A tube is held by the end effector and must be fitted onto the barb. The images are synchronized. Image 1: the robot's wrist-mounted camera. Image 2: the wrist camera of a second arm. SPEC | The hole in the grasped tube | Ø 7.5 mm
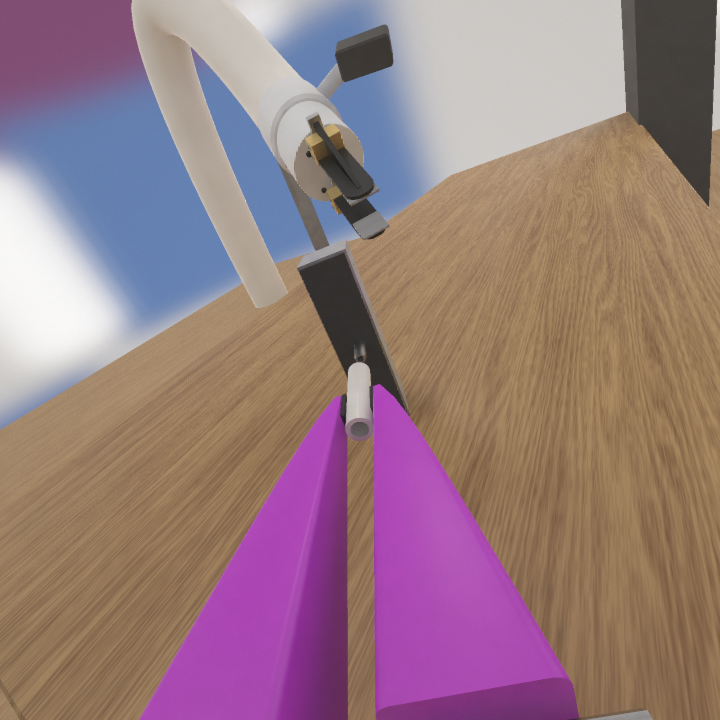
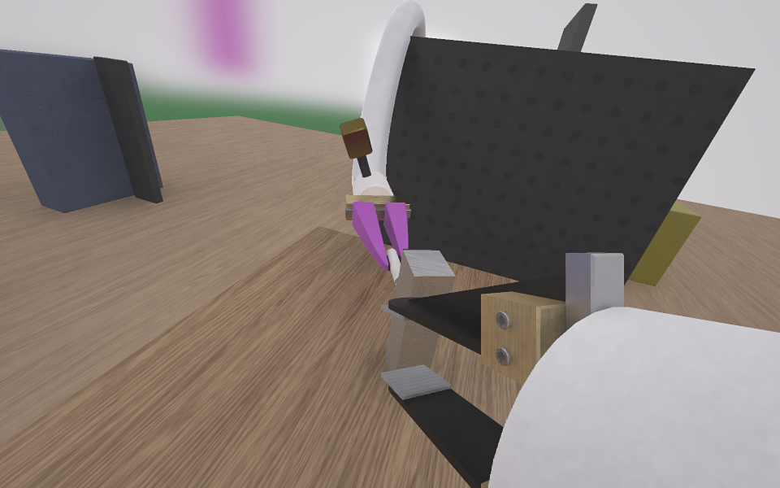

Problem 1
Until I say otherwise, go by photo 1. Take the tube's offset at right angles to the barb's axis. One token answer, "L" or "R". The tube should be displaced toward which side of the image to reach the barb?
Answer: R
